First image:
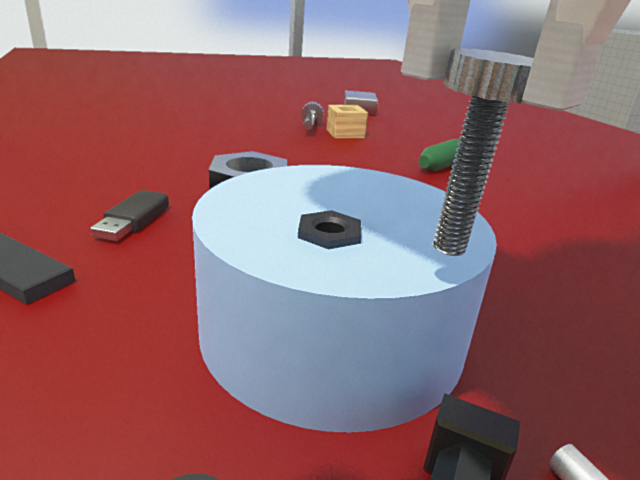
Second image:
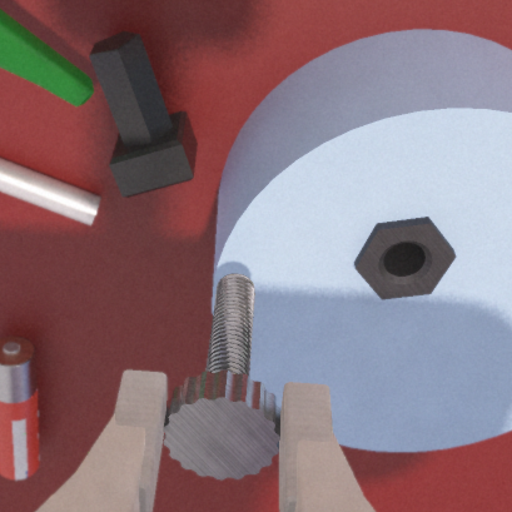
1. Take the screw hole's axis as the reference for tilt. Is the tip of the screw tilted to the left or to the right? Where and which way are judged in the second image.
The tip is tilted to the right.

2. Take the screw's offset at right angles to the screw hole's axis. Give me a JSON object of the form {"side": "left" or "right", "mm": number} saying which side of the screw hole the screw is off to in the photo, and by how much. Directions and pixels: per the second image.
{"side": "left", "mm": 34}

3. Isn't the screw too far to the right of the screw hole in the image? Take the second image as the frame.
No
